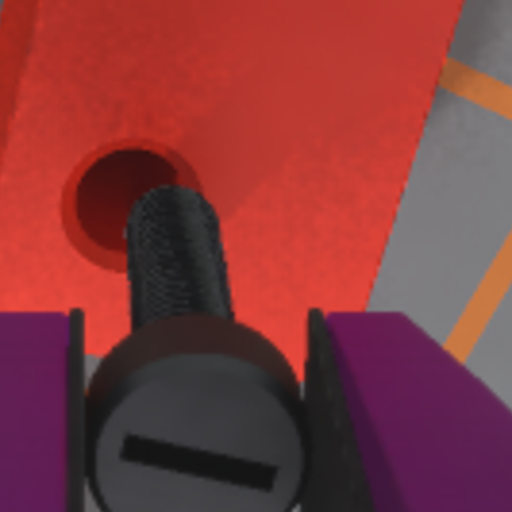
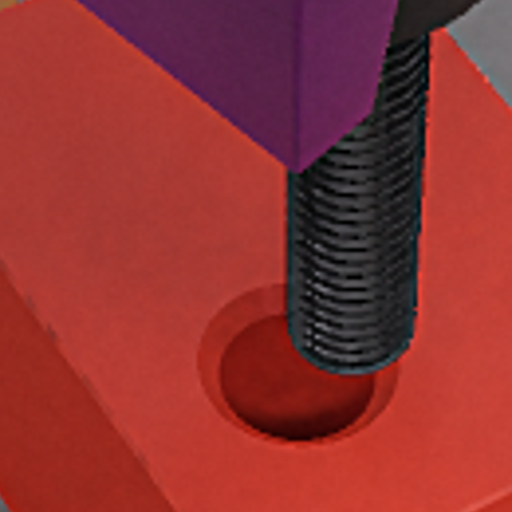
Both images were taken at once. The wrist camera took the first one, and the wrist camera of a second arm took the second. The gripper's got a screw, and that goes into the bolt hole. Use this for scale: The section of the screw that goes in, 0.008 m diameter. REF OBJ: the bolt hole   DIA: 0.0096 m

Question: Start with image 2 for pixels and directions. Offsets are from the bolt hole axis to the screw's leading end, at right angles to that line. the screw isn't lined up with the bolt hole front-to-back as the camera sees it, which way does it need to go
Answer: forward, toward the camera
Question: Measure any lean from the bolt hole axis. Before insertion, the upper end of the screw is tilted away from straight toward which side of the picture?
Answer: Left
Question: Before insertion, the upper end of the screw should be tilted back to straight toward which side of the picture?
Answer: Right
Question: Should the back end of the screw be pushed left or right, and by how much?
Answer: Right, 3°
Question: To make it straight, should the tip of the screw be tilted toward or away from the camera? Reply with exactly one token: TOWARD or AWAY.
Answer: TOWARD
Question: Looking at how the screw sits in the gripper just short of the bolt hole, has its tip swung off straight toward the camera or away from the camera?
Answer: Its tip has swung 3° away from the camera.
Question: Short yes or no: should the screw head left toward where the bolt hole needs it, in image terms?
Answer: Yes
